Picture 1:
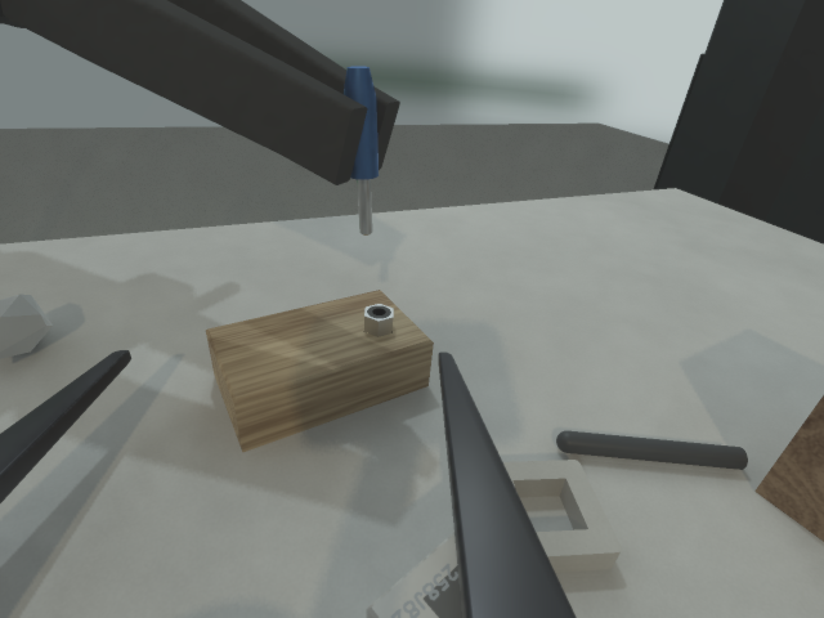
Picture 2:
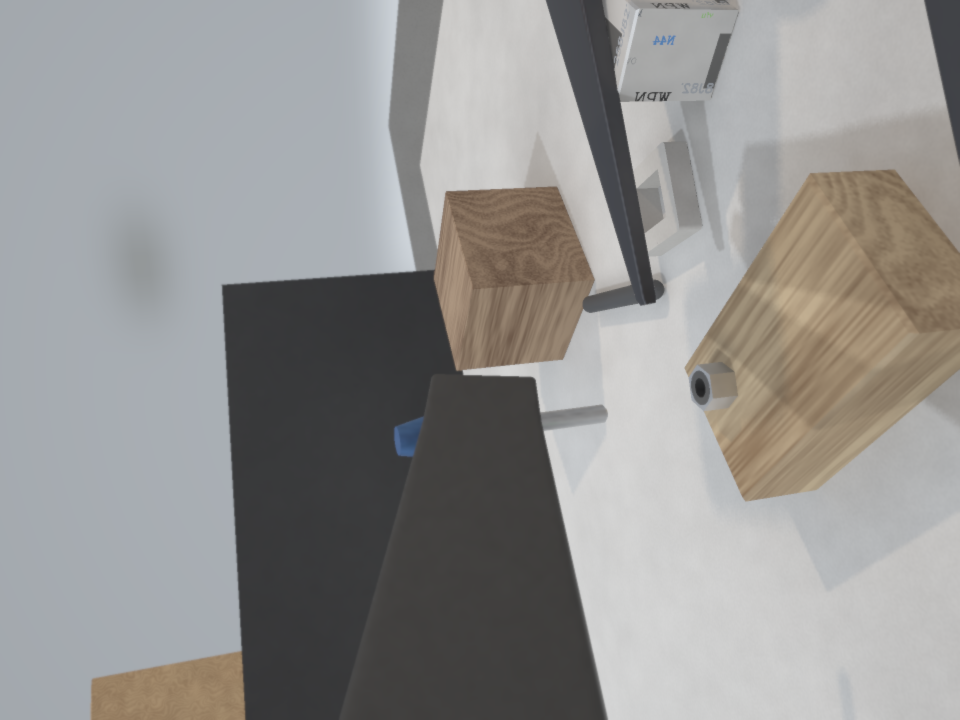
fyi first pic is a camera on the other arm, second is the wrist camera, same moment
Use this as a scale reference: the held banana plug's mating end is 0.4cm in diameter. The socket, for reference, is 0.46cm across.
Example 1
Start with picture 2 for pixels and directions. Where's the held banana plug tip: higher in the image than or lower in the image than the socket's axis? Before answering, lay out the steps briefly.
Tip at (604, 413), socket at (700, 387)
Gap along the axis ≈ 26.5 mm
Pushed straight in, it lands at (713, 399)
Its miss has a component of 13.4 px down in the image
Scale that way ≈ 4.39 px/mm
Offset = 13.4 / 4.39 = 3.1 mm
Answer: lower

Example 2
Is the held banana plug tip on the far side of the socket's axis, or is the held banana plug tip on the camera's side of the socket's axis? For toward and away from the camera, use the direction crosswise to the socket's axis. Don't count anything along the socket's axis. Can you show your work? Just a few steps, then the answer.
Picture 2: tip at (604, 413), socket at (700, 387)
Picture 1: tip at (366, 233), socket at (379, 312)
Let g be the gap along the axis, d the offset away from picture 2's camera, and s the offset downward in picture 2
s ≈ 3.1 mm
In picture 2 it looks 20.4 mm out along the axis: 0.86 g + 0.5 d - 0.01 s = 20.4
In picture 1 it looks -4.9 mm across the axis (right is positive): 1.0 d = -4.9
Solving: g = 26.6 mm, d = -4.9 mm
Answer: camera's side

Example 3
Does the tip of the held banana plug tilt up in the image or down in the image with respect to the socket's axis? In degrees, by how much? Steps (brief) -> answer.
Tip at (604, 413)
30 mm back along its center line: (473, 430)
If it were straight, that would be at (470, 430)
The difference has a component of 1.0 px down in the image
At about 4.89 px/mm, that's 1.0 / 4.89 = 0.2 mm
Its back end leans asin(0.2 / 30) = 0° that way
Answer: 0°

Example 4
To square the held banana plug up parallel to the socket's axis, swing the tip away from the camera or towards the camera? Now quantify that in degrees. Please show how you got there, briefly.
If it were straight, the held banana plug would be seen about 67° from end-on
It's seen about 63° from end-on
Its back end leans 67 - 63 = 4° towards the camera, so its tip points away from the camera
Answer: 4° towards

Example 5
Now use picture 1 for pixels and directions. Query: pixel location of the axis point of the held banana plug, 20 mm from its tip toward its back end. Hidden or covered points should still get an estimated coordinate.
(363, 168)

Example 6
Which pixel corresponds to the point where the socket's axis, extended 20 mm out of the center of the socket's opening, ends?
(381, 257)

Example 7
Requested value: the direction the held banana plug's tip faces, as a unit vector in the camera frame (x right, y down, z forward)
[-0.01, 0.85, 0.53]

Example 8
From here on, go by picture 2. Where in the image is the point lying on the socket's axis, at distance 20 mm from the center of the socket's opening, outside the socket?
(621, 397)

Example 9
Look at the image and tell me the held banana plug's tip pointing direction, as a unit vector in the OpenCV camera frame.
[0.95, -0.10, 0.30]

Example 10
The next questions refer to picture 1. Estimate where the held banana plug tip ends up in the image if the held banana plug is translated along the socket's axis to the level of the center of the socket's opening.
(364, 306)
